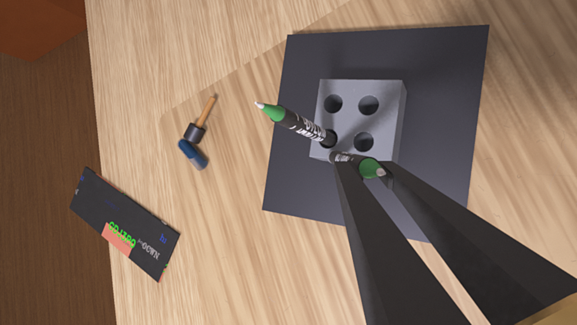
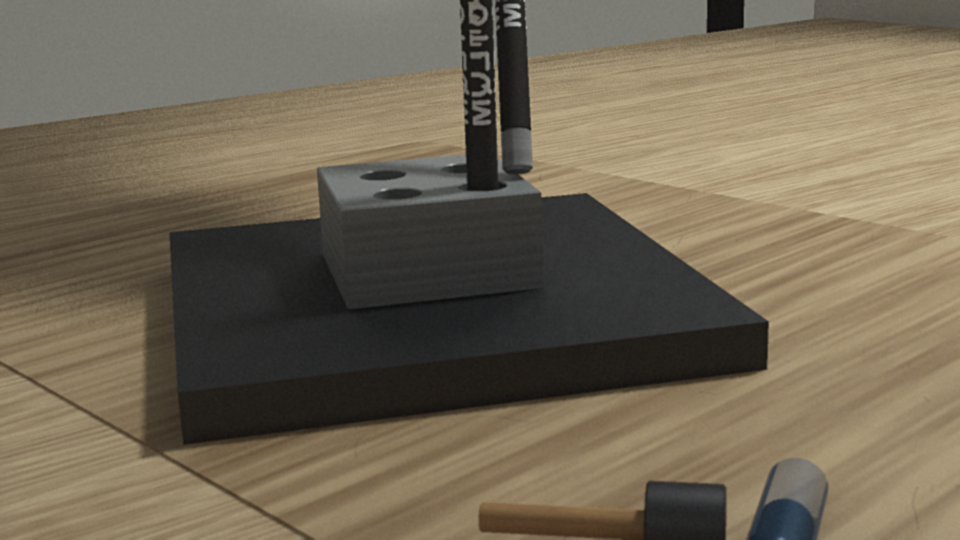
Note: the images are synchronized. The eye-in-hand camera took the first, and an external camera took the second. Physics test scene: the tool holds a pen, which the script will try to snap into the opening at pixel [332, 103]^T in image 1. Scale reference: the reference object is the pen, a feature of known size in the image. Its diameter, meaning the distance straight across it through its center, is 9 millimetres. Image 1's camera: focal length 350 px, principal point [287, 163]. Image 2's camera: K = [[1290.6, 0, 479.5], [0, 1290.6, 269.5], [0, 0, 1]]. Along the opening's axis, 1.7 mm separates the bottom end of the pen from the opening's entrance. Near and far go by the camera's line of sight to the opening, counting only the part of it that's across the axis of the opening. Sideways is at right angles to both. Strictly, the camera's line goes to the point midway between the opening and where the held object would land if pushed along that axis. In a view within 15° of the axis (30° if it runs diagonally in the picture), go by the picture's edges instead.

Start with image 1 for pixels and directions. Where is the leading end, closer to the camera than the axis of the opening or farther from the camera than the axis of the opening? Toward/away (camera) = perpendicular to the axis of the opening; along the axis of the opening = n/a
closer

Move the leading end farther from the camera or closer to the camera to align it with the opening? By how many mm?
farther, 20.7 mm

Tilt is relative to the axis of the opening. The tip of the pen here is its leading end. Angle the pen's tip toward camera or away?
toward

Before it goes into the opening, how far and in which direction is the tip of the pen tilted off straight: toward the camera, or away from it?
26.3° away from the camera
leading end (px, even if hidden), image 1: [333, 156]
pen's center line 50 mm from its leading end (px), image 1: [345, 160]
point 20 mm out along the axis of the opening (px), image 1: [323, 95]
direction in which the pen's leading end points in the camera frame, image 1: [0.00, -0.06, 1.00]
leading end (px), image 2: [517, 171]
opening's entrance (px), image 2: [397, 193]
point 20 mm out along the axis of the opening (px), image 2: [393, 122]
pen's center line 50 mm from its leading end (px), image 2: [510, 7]
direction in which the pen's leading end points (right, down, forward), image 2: [0.04, 0.98, -0.17]
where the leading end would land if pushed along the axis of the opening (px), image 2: [518, 177]
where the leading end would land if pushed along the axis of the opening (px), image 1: [333, 156]
